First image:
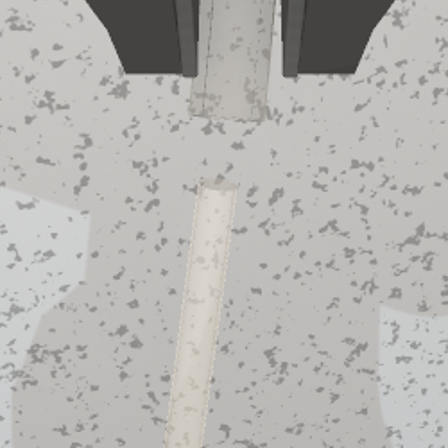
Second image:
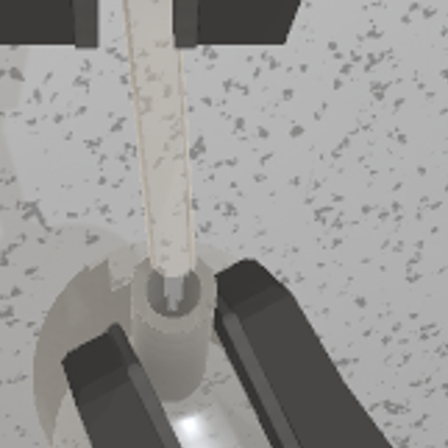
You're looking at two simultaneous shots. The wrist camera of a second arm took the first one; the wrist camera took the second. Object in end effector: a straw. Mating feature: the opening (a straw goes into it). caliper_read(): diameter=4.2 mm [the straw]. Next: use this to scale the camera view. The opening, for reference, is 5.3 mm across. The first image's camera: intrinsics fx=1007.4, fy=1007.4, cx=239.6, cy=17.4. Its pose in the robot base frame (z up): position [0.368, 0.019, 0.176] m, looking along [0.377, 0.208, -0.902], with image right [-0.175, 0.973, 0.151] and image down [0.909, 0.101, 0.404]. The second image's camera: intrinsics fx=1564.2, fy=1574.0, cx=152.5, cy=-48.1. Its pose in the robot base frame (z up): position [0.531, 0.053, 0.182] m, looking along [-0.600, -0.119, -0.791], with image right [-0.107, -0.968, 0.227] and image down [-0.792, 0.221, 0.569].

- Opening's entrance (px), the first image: (226, 118)
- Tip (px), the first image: (217, 184)
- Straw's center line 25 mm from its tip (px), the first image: (188, 402)
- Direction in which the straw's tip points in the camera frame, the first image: [0.13, -0.98, -0.15]
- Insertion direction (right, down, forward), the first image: [0.09, -0.99, 0.06]
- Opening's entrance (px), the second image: (173, 289)
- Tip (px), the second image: (172, 256)
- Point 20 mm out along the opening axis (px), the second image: (177, 224)
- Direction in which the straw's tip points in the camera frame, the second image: [0.05, 0.63, 0.78]
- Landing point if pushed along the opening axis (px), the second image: (171, 278)
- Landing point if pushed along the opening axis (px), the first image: (223, 117)
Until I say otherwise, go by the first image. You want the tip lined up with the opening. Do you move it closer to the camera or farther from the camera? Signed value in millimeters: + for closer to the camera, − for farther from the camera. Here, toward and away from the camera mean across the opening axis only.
1
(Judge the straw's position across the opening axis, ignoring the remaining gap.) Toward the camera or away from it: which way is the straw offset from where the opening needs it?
Away
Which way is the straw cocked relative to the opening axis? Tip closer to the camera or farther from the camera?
Closer
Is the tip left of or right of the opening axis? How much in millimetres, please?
0 mm
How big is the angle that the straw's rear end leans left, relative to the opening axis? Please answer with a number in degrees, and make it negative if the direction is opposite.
2
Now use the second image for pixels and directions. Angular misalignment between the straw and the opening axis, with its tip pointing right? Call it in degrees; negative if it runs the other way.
4
